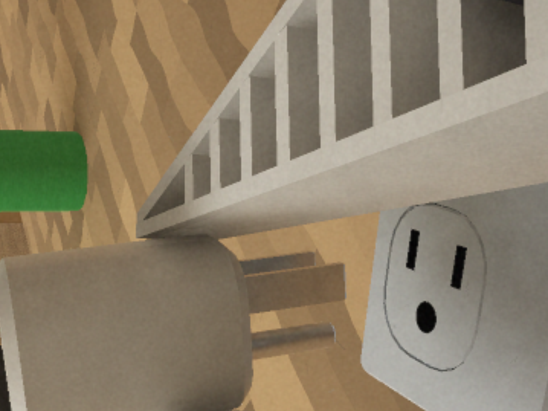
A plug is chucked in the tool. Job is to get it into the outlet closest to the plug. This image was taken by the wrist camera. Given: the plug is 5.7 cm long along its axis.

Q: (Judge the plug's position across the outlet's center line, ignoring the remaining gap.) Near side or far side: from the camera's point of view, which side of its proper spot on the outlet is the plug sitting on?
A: Far side
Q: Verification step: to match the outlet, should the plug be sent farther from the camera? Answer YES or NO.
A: NO
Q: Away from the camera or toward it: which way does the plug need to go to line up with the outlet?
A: toward
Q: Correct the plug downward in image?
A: No
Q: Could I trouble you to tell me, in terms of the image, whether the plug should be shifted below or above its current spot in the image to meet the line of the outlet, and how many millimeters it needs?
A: Above, 1.7 mm
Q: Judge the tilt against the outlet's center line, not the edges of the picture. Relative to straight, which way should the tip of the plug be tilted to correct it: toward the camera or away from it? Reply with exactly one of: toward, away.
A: away
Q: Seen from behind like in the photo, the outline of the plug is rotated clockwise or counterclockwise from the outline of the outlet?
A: counterclockwise
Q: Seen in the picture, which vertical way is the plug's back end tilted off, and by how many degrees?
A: Down, 5°
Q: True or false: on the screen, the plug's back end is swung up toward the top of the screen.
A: False
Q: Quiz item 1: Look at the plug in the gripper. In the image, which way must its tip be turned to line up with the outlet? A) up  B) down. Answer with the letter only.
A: B
